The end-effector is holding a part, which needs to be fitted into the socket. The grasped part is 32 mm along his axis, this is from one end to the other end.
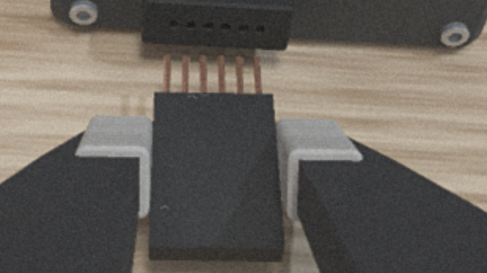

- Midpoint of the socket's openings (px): (217, 27)
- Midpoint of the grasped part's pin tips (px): (212, 57)
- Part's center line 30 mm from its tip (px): (215, 239)
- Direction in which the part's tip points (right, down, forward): [0.01, -0.72, 0.69]
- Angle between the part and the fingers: 39°
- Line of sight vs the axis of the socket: 46°
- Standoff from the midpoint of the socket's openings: 6.3 mm
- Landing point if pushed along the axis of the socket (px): (211, 26)
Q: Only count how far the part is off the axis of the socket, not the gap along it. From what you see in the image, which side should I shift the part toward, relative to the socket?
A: The right
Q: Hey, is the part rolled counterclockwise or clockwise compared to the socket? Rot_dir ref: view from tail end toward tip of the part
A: Counterclockwise
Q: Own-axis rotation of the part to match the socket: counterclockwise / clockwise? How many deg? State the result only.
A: Clockwise, 3°
